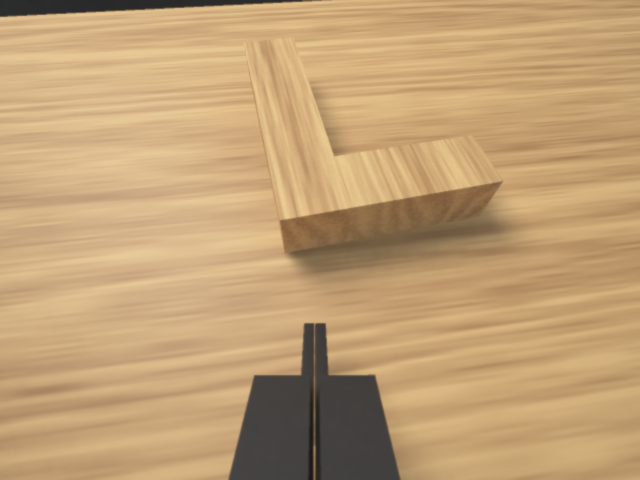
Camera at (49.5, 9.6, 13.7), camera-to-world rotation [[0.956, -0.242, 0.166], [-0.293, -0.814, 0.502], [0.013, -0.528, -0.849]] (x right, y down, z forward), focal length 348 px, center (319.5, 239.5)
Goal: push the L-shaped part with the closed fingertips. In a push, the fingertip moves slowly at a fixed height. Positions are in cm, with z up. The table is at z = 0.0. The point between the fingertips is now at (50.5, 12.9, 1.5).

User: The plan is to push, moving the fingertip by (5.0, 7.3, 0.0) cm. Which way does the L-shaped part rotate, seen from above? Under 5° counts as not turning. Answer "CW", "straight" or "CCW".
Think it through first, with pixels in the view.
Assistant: The push goes from (314, 337) to (372, 162).
In the view, it goes mostly up.
The center of mass is at (327, 149).
The push's line passes right of the center of mass.
Pushing up, right of the center of mass, turns it counterclockwise.
Answer: CCW
